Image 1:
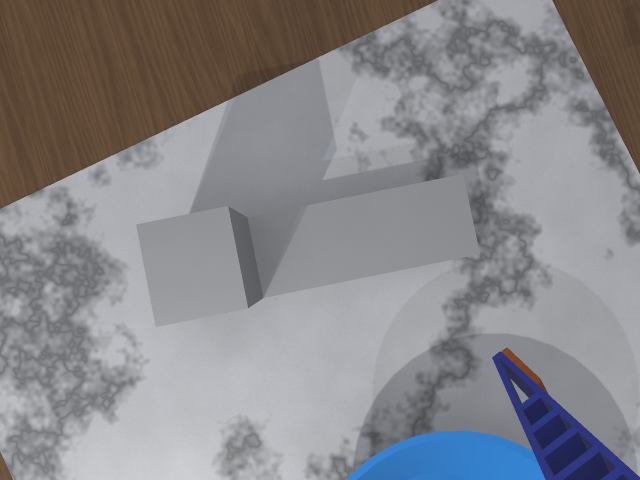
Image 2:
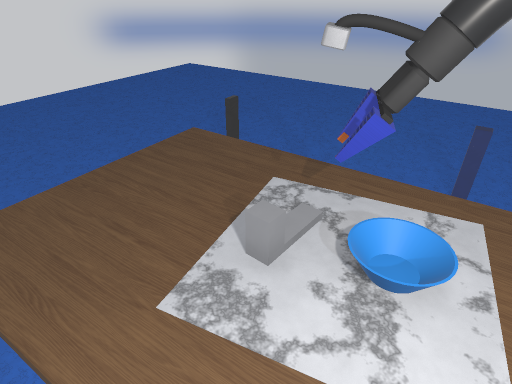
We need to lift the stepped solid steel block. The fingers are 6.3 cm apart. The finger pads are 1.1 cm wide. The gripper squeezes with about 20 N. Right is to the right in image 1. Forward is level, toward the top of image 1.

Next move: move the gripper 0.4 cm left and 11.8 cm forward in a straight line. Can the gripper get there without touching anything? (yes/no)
yes
